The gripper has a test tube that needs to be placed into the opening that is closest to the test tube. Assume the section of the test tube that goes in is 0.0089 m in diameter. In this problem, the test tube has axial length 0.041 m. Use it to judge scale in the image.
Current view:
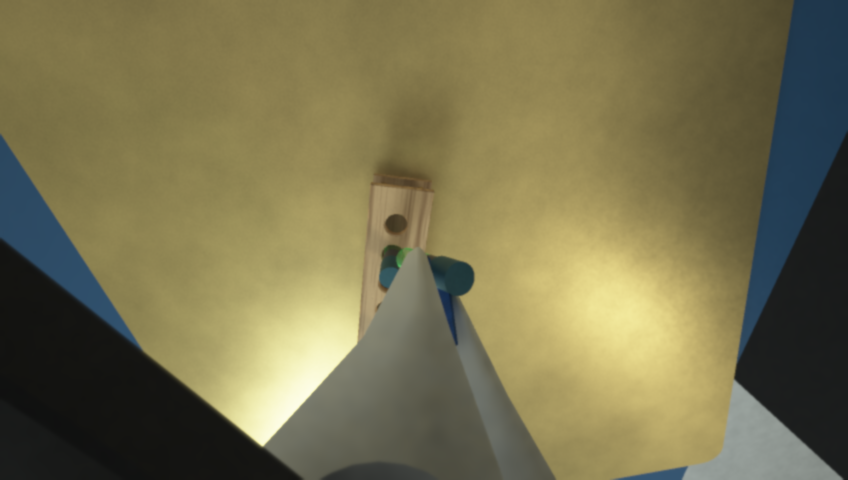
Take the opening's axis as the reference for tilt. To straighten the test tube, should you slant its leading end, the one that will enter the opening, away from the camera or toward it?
toward
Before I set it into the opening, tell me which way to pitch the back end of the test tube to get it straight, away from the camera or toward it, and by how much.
Away from the camera by 18°
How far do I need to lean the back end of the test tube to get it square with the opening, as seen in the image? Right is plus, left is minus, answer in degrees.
-23°
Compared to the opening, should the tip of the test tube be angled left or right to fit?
Right.
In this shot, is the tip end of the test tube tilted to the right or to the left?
It's tilted to the left.
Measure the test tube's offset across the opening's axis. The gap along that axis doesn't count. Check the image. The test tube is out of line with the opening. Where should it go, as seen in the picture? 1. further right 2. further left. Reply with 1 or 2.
2
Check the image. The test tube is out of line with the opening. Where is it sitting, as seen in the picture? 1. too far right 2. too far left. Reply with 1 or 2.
1
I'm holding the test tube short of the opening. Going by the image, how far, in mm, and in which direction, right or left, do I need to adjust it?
4.8 mm, left
